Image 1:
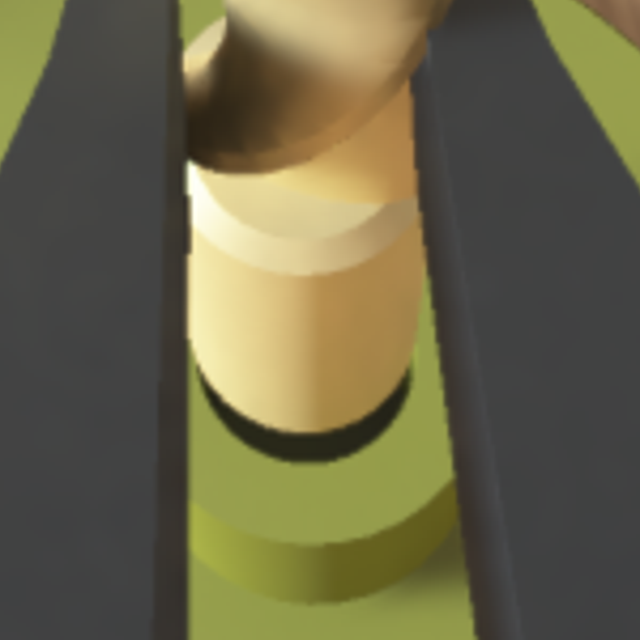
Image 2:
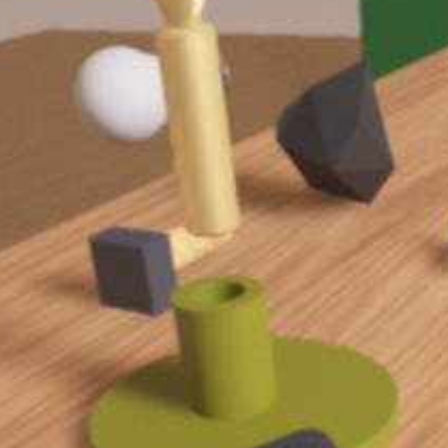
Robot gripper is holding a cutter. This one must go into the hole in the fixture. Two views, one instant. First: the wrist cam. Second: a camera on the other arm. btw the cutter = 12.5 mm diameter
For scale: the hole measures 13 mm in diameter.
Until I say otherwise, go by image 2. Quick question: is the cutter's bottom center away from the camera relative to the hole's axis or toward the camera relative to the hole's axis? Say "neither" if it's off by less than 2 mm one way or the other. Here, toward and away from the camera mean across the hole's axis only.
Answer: neither
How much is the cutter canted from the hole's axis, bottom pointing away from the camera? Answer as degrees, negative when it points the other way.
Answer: -0.3
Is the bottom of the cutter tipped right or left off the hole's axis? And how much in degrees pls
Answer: right, 0.2°
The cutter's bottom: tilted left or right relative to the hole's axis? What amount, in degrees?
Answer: right, 0.2°
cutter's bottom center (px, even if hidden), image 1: [302, 319]
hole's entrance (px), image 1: [304, 351]
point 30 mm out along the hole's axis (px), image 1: [299, 242]
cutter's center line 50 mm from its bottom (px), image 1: [298, 89]
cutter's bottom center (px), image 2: [212, 230]
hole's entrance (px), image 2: [217, 292]
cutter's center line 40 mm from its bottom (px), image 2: [185, 43]
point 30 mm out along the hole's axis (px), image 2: [199, 163]
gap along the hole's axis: 14.6 mm
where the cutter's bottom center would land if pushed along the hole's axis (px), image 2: [221, 290]
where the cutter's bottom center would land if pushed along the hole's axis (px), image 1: [304, 368]
